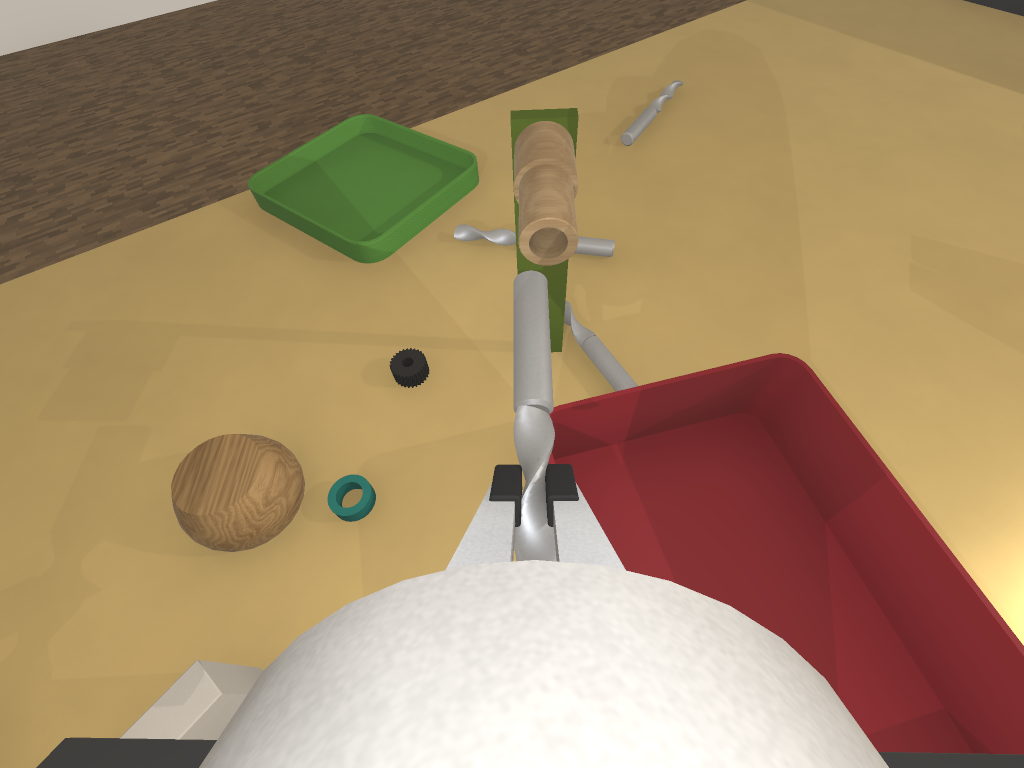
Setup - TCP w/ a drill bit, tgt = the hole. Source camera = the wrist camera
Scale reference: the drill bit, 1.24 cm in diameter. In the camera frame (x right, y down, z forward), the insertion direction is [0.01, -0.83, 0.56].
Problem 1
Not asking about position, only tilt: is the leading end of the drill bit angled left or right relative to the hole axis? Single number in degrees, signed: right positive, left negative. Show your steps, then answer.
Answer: Leading end at (530, 280)
50 mm back along its center line: (533, 397)
If it were straight, that would be at (532, 394)
The difference has a component of 1.0 px right
At about 3.2 px/mm, that's 1.0 / 3.2 = 0.3 mm
Its rear end leans asin(0.3 / 50) = 0° that way
So: 0
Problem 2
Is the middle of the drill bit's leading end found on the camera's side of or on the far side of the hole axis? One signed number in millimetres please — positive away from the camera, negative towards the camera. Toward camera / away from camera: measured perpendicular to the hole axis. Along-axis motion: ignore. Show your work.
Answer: Leading end at (530, 280), hole at (548, 243)
Gap along the axis ≈ 1.9 mm
Pushed straight in, it lands at (530, 276)
Its miss has a component of 32.4 px away from the camera
Scale that way ≈ 2.16 px/mm
Offset = 32.4 / 2.16 = 15.0 mm
So: 15.0
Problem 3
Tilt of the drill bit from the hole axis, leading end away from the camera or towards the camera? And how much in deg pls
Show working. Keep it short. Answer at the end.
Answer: Leading end at (530, 280)
50 mm back along its center line: (533, 397)
If it were straight, that would be at (532, 394)
The difference has a component of 3.7 px away from the camera
At about 1.73 px/mm, that's 3.7 / 1.73 = 2.1 mm
Its rear end leans asin(2.1 / 50) = 2° that way, so its leading end points towards the camera
So: Towards, 2°
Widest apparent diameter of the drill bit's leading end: 27 px
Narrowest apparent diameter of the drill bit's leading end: 19 px
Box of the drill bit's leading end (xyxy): [517, 270, 543, 289]
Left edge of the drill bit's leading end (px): (517, 281)
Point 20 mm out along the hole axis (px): (550, 284)
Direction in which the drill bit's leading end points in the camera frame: [0.00, -0.85, 0.53]
